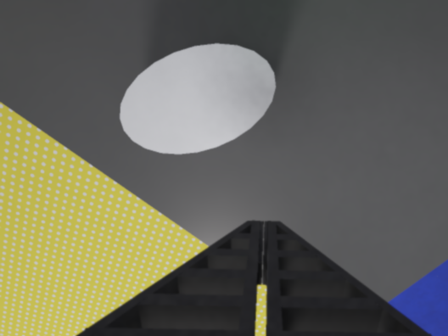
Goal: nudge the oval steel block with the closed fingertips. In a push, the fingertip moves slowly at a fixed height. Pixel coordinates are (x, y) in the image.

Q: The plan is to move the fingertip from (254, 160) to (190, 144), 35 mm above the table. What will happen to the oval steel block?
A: It slides, and turns clockwise by about 15° (seen from above).
